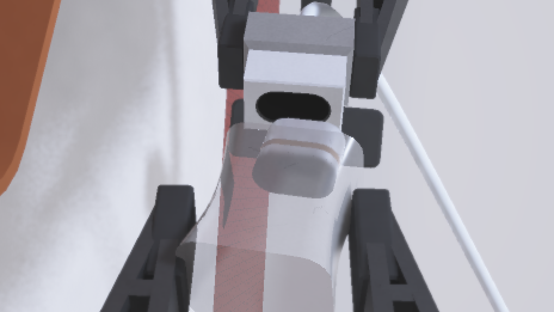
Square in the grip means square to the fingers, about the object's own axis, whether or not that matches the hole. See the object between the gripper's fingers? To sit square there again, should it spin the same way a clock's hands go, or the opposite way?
It should spin the same way as a clock's hands, by 6.0°.

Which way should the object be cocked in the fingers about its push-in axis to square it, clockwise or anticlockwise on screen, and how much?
clockwise, 6.0°

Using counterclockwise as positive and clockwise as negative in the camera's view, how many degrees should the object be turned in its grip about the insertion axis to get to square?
-6.0°

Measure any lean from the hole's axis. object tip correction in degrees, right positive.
-9.2

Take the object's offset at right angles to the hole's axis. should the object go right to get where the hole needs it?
no

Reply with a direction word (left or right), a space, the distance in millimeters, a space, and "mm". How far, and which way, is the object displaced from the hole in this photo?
right 3.6 mm

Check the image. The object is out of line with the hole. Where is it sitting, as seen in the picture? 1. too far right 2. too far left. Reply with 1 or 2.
1

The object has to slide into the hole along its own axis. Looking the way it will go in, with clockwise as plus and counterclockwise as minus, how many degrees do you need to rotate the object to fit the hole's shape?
+6.0°

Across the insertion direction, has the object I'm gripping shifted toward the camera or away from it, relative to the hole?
It has shifted toward the camera.

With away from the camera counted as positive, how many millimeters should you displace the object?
10.7 mm

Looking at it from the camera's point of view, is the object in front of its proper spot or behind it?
front
